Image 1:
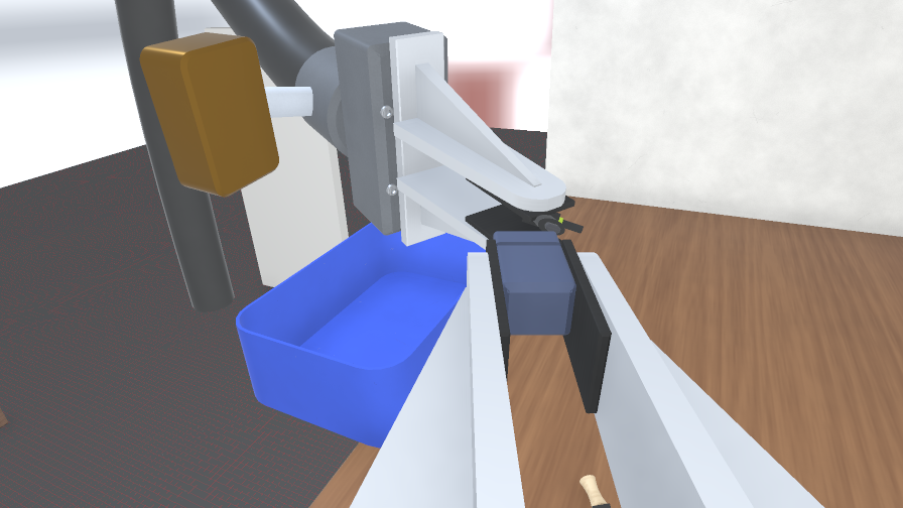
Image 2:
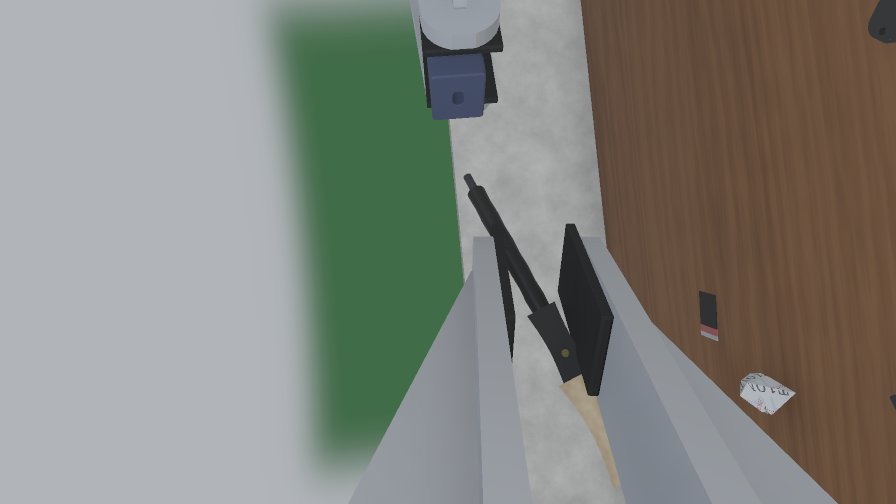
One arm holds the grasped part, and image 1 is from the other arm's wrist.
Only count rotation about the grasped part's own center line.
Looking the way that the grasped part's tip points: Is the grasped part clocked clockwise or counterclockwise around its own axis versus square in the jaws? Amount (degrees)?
16° counterclockwise

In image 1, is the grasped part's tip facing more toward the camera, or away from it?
Toward

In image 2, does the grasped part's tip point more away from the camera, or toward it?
Away

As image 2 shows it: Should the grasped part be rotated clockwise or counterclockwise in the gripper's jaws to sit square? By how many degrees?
16° clockwise

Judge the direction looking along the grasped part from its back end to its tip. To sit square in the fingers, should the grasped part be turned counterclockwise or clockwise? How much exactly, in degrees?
16° clockwise
